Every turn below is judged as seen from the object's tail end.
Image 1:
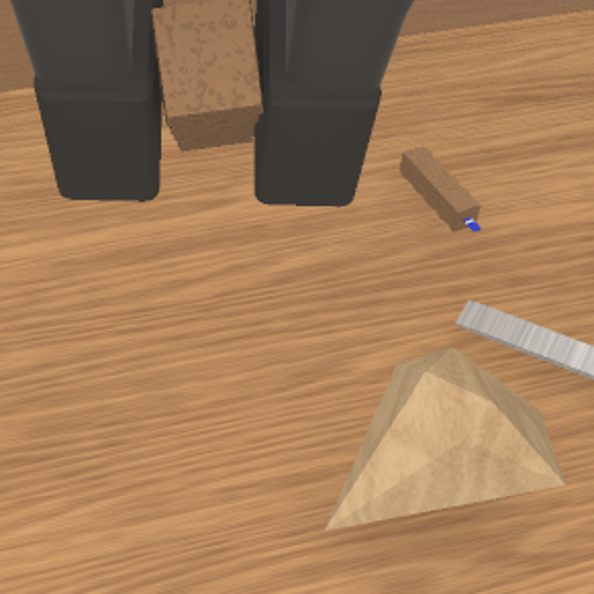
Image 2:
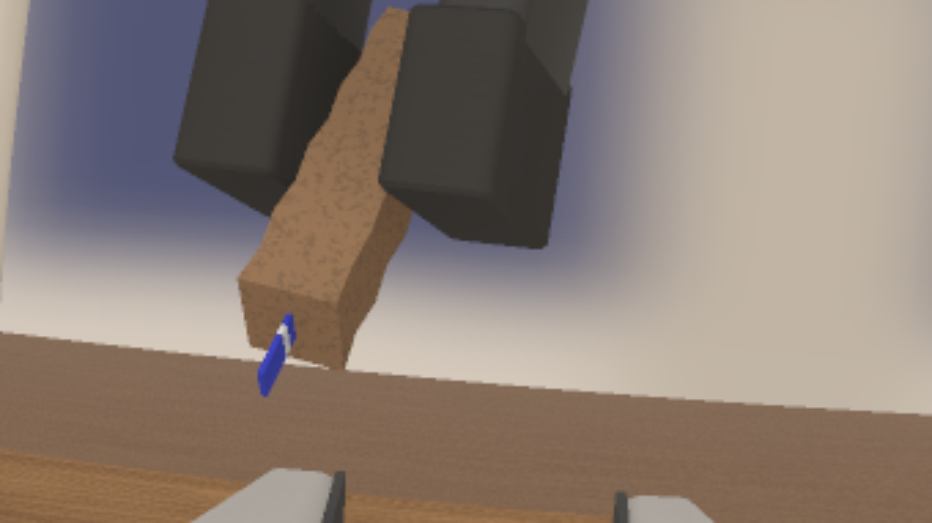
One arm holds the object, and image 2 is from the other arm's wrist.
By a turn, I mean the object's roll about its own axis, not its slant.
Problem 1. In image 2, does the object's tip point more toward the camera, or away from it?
Toward
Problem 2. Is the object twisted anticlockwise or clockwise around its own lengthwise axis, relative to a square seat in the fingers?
Anticlockwise
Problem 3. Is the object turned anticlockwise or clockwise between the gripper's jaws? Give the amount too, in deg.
Anticlockwise, 9°
